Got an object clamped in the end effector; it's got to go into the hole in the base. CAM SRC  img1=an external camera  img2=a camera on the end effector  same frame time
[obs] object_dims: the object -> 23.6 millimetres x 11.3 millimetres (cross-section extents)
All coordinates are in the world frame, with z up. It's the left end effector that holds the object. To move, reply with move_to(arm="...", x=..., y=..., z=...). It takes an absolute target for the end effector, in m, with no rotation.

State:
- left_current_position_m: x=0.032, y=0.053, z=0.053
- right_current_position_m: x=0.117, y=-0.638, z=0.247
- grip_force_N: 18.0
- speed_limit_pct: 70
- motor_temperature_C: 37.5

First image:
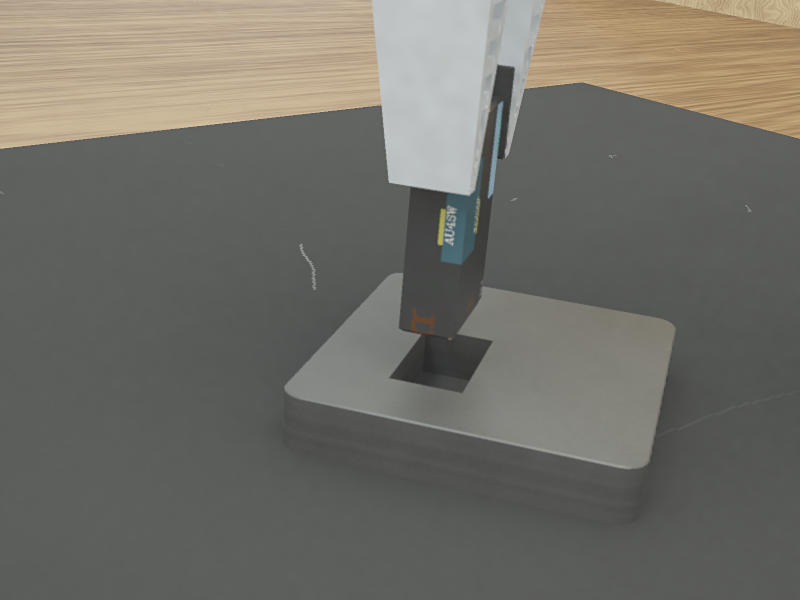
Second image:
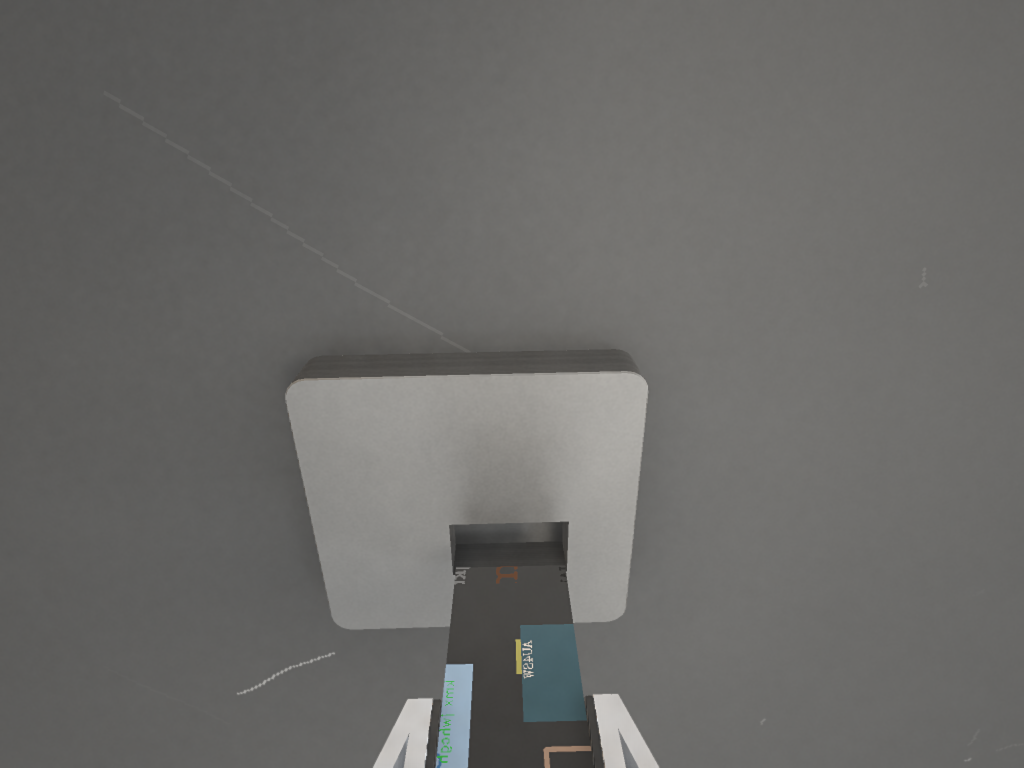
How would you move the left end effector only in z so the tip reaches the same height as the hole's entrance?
move_to(arm="left", x=0.032, y=0.053, z=0.044)
